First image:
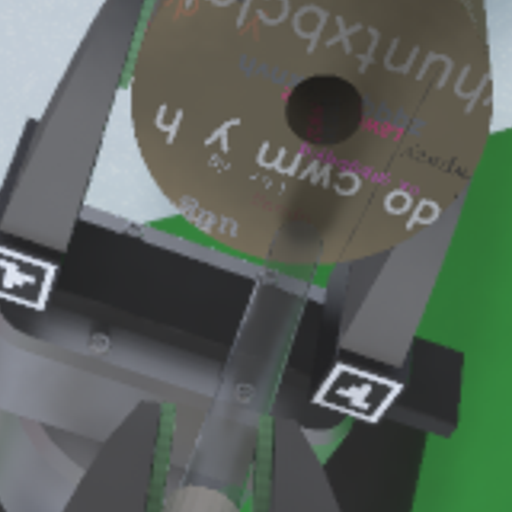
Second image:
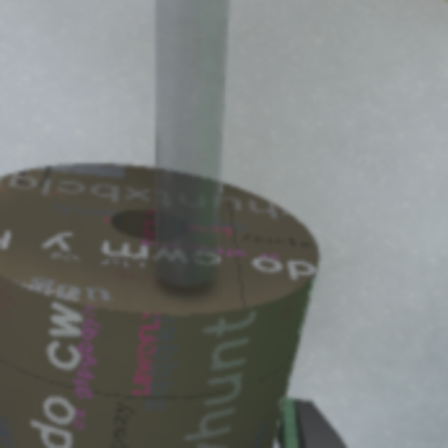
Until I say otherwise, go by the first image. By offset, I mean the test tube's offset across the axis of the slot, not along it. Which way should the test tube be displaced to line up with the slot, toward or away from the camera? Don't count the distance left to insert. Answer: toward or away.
toward

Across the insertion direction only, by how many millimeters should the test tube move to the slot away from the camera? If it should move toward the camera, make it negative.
-22.5 mm

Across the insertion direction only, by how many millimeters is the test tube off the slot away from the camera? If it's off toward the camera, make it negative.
+22.5 mm

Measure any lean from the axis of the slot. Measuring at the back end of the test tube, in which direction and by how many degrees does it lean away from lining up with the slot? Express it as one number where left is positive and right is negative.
+8°

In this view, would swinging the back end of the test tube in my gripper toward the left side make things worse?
Yes

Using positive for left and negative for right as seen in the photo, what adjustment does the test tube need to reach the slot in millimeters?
-1.8 mm

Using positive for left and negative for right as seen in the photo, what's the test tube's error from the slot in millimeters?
+1.8 mm

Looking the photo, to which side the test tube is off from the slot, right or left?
Left
